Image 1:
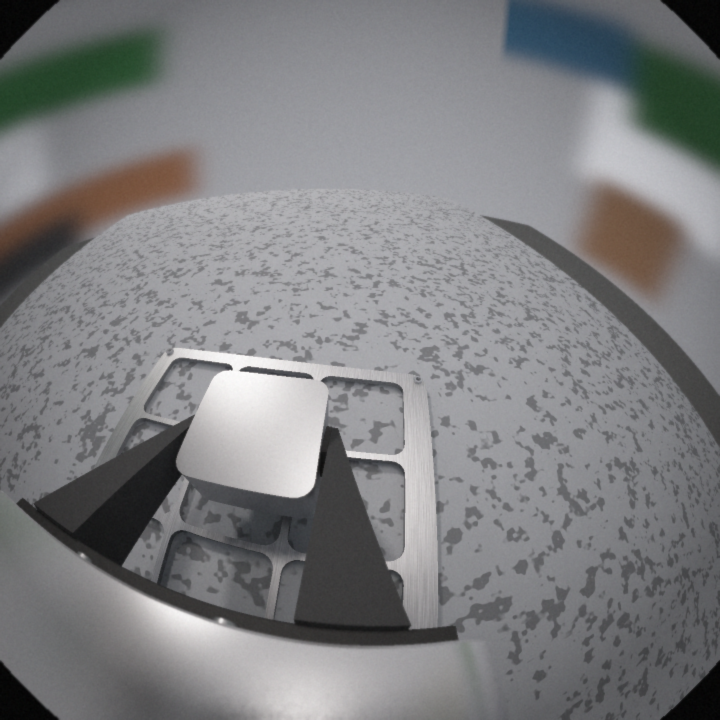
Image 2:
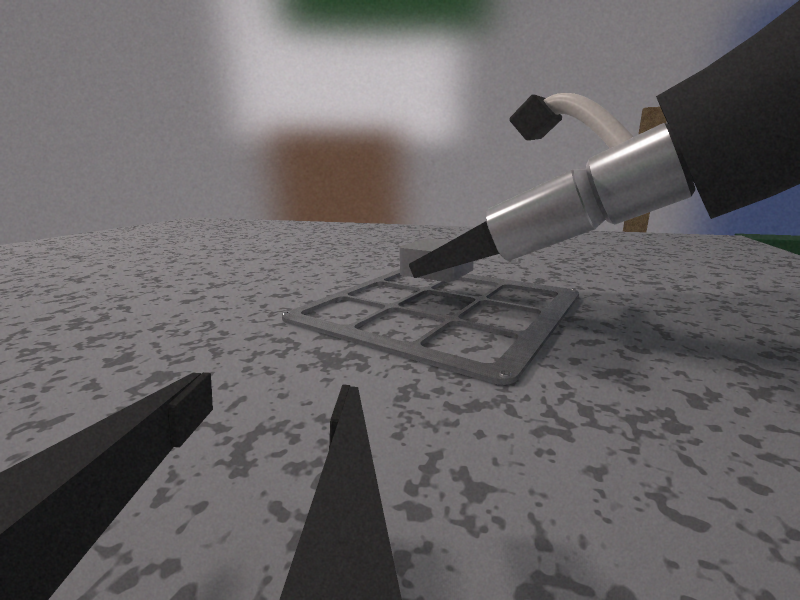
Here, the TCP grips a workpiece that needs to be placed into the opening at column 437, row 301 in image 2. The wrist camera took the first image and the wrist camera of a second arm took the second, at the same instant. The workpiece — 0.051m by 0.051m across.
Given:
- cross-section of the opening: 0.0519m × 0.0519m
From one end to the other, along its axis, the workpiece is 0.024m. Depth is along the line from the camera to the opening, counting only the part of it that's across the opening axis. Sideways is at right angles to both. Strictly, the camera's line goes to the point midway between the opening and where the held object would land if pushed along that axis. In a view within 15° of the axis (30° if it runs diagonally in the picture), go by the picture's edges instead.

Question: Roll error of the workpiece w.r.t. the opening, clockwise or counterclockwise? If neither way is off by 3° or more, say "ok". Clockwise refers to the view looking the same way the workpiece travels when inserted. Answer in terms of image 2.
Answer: ok
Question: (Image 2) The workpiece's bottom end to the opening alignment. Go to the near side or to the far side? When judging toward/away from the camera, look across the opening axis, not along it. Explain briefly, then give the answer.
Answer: Image 2: lower end at (437, 271), opening at (437, 301)
Image 1: lower end at (265, 455), opening at (236, 486)
Let g be the gap along the axis, d the offset away from image 2's camera, and s the offset to the right in image 2
s ≈ -0.5 mm
In image 2 it looks 26.3 mm out along the axis: 0.95 g + 0.33 d = 26.3
In image 1 it looks 18.3 mm across the axis (right is positive): 0.93 d - 0.36 s = 18.3
Solving: g = 20.9 mm, d = 19.5 mm
=> Near side
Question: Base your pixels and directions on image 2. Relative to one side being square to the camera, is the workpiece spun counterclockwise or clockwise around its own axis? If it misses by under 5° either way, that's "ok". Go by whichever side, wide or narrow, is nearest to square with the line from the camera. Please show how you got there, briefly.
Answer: Across its lower end, its midline runs from (412, 268) to (463, 275)
Square to the camera, that would run from (408, 271) to (466, 272)
So it's rolled about 27° clockwise
=> Clockwise
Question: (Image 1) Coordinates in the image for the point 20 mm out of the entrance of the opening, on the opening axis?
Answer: (224, 468)
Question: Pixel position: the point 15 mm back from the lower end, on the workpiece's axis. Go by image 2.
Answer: (437, 254)
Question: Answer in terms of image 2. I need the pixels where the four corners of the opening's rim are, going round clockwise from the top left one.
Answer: (394, 305), (426, 289), (478, 298), (450, 317)
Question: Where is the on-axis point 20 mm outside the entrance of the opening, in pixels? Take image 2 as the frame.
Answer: (437, 278)
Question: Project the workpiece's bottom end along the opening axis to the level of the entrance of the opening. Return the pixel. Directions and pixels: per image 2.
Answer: (436, 294)
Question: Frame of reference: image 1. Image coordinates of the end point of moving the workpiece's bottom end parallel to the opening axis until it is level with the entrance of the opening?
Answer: (273, 475)
